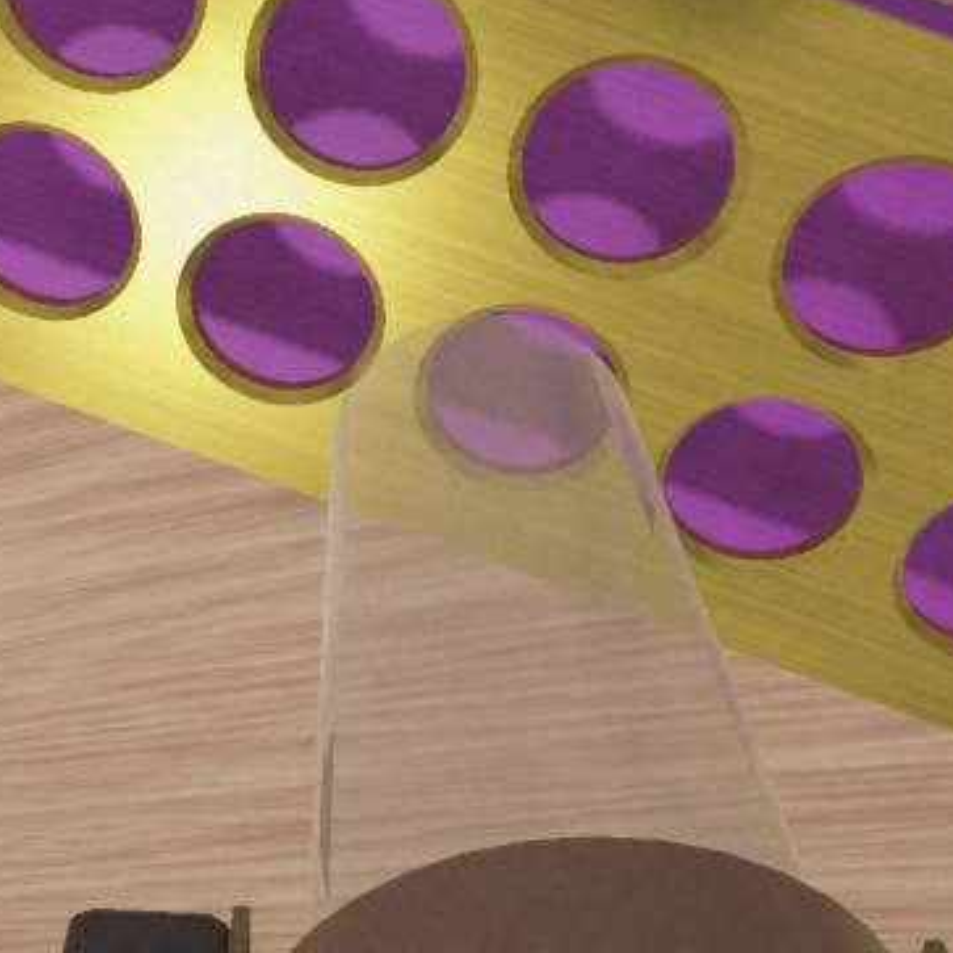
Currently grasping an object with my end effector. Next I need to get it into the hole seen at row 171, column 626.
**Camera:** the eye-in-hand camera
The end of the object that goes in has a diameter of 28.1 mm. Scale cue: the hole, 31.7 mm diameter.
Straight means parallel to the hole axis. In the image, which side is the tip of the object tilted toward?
Left
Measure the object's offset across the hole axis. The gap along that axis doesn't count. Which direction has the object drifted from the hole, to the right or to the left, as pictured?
It has drifted to the left.
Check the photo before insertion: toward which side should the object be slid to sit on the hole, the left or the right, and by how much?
The right, 17.1 mm
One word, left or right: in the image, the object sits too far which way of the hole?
left
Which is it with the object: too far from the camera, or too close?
Too close to the camera, 1.9 mm.
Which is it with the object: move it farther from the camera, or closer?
Move it farther from the camera, 1.9 mm.
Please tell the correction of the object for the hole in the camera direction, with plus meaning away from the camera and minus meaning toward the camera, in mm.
+1.9 mm
